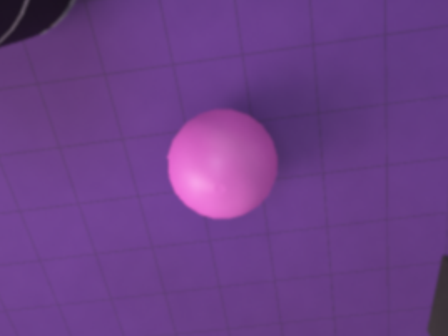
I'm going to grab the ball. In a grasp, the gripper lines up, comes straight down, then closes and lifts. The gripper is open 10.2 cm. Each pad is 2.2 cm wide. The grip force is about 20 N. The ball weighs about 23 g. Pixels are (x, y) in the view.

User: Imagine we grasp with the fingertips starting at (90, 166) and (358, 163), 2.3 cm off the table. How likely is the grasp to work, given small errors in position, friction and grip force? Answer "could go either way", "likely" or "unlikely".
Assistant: likely
